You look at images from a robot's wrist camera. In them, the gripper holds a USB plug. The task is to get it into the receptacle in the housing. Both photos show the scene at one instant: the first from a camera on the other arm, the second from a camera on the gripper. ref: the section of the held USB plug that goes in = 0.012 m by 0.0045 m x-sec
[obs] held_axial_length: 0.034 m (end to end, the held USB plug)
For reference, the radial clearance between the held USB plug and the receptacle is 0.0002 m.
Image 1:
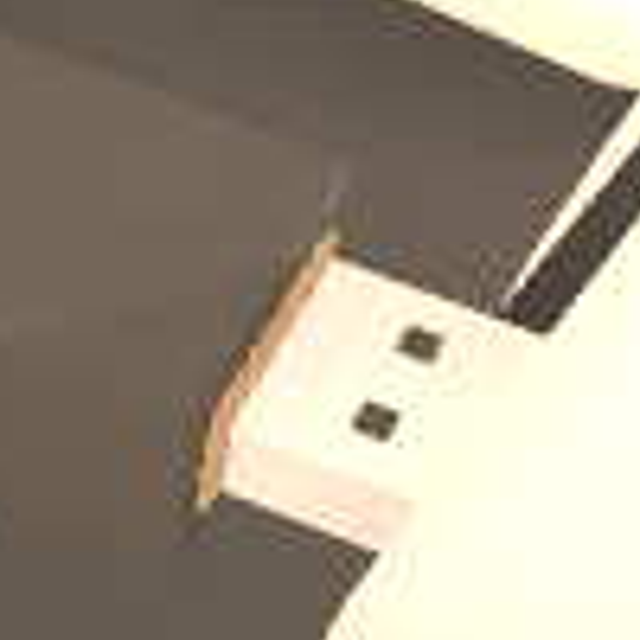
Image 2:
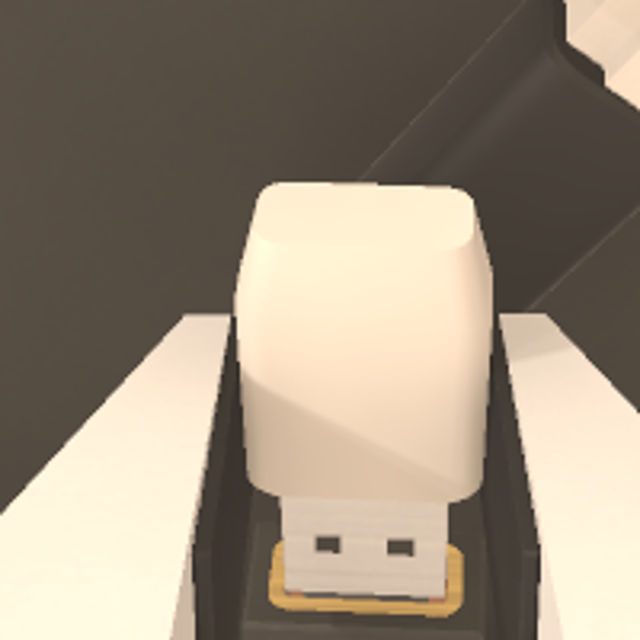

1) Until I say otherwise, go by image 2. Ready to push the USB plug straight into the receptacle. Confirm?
Yes. It's lined up and straight, so guide it straight in.
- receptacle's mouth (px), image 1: (267, 368)
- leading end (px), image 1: (275, 371)
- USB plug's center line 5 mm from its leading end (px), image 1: (377, 410)
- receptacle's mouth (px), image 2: (366, 576)
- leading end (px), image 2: (366, 573)
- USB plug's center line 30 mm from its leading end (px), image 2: (364, 267)
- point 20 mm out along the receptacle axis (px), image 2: (365, 384)
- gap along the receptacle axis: 0.4 mm
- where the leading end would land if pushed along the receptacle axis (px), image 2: (366, 576)
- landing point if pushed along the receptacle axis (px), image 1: (268, 368)
